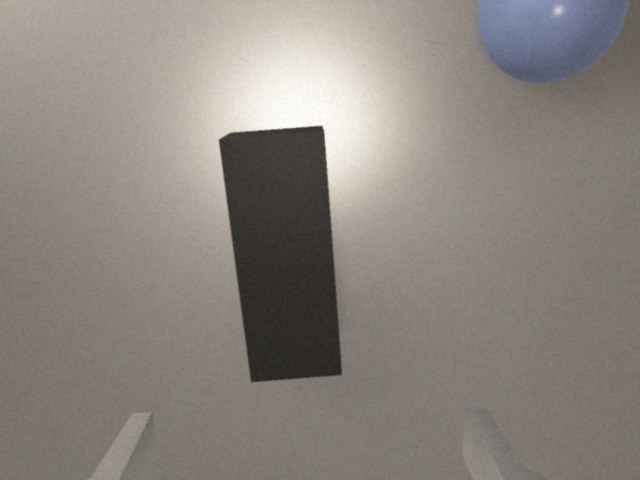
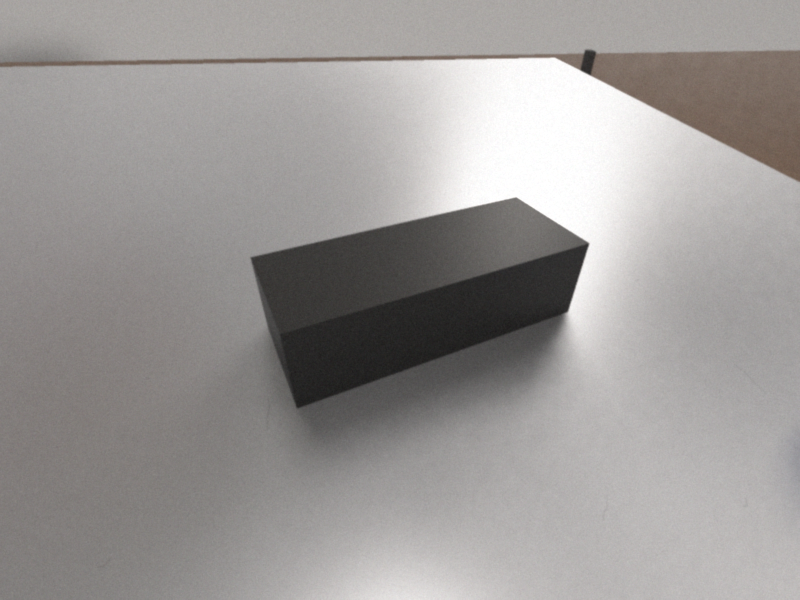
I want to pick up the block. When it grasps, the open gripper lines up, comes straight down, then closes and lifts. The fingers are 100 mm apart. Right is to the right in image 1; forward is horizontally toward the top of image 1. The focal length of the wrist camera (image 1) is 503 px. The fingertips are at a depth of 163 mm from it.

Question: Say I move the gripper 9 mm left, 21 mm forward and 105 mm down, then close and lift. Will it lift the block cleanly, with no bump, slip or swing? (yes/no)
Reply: yes
